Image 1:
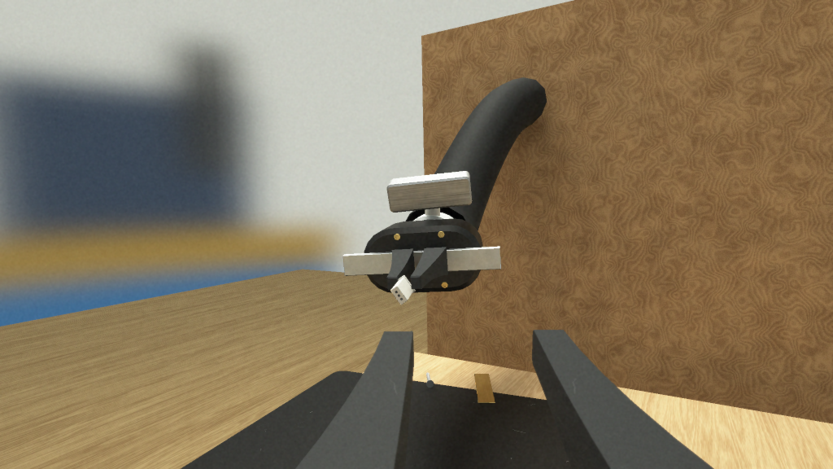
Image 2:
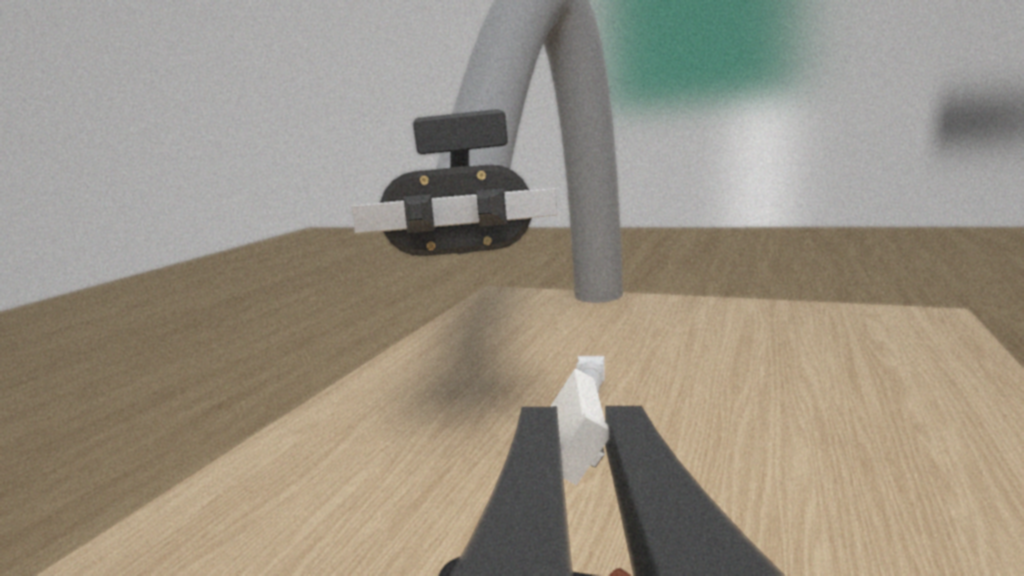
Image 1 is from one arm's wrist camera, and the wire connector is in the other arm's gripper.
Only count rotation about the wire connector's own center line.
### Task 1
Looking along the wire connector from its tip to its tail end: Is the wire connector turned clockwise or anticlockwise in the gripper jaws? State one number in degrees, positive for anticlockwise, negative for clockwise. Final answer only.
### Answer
32
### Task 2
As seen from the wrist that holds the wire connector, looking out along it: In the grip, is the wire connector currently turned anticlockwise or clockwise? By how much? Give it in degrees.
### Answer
32 degrees clockwise
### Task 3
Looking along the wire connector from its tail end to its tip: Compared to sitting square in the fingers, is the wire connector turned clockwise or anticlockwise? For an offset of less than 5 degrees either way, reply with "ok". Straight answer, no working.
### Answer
clockwise
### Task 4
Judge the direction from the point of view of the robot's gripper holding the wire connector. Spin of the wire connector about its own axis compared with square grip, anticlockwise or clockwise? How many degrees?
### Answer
32 degrees clockwise
